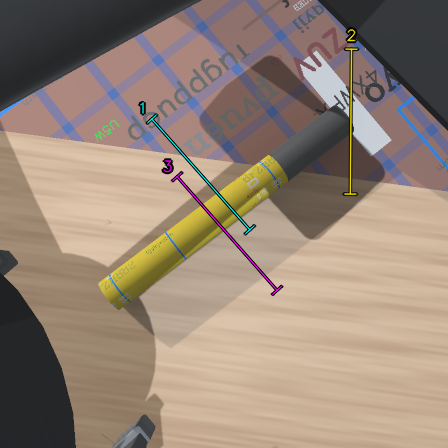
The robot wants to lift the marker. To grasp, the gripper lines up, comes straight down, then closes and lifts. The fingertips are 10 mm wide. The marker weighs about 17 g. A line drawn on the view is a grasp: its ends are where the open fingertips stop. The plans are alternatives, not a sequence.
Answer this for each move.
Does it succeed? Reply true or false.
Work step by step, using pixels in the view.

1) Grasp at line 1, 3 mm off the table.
Open fingertips: [151, 119] and [249, 229]
Way in: clear.
The fingers overlap it by 13 mm from their tips.
Width at the pads: 16 mm
Once gripped, the pads press on it head-on.
Weight: about 17 g
Center of mass: [228, 205], 1 mm horizontally from the middle of where it's gripped
The pads can hold that.
Answer: true

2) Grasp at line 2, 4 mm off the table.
Open fingertips: [350, 194] and [351, 49]
Way in: clear.
The fingers overlap it by 12 mm from their tips.
They only catch its edge, so the first finger pushes it aside.
Answer: false
